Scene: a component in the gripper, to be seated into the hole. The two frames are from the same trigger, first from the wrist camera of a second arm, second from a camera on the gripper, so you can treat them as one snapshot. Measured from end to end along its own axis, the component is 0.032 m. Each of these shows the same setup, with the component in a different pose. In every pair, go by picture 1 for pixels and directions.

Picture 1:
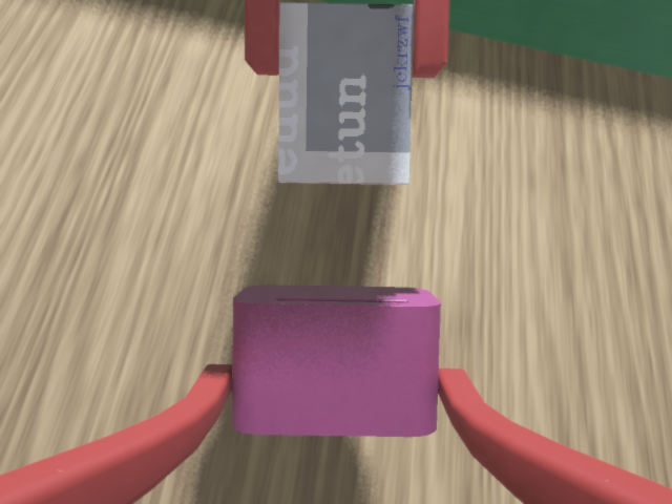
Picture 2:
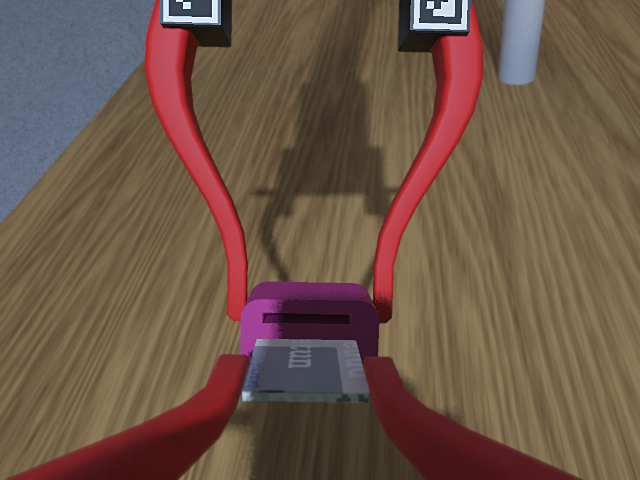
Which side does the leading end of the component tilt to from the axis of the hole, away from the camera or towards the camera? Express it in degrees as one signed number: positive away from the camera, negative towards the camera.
0
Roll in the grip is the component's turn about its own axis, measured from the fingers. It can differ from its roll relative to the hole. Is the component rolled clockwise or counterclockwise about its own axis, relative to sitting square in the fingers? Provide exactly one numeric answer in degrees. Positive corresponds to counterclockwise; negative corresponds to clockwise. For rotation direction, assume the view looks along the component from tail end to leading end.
0
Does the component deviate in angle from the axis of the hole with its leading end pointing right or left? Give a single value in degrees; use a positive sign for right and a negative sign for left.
0

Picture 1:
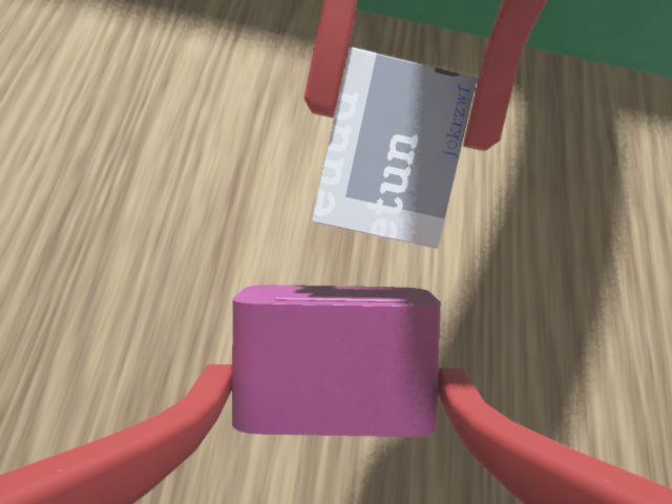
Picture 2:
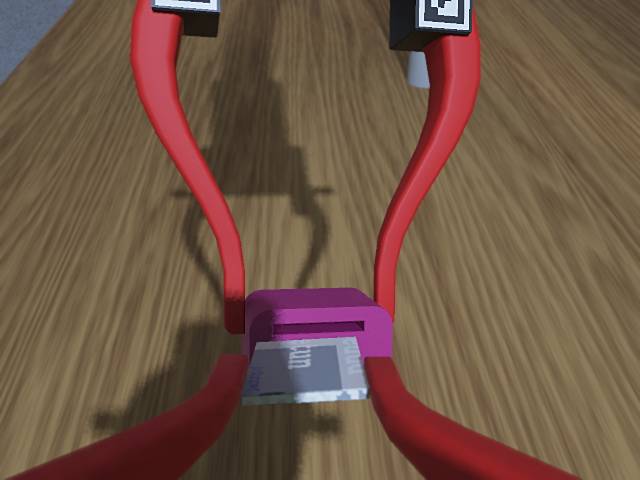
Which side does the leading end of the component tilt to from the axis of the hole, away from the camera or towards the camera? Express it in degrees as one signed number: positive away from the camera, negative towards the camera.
-1
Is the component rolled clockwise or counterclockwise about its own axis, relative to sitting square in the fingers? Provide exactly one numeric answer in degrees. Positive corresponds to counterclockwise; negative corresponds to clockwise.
4
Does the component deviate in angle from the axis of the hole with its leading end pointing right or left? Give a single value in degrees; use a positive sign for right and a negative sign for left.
-11
